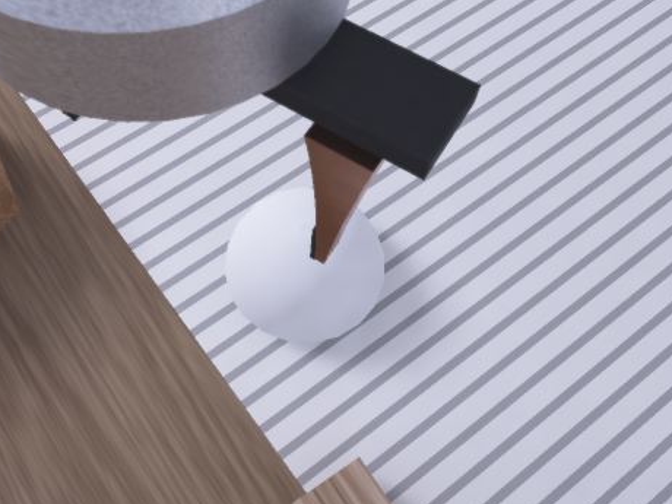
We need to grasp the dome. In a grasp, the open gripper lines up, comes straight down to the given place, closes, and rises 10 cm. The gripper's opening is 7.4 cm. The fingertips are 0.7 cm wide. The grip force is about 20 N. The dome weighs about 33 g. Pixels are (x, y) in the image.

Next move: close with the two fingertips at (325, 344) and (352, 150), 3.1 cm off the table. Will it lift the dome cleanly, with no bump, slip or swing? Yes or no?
No
